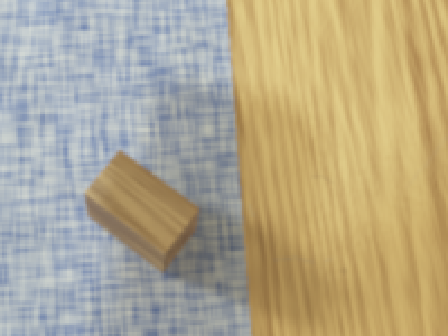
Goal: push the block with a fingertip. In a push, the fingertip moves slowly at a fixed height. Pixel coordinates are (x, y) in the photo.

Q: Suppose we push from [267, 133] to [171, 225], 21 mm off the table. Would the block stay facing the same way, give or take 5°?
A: No.
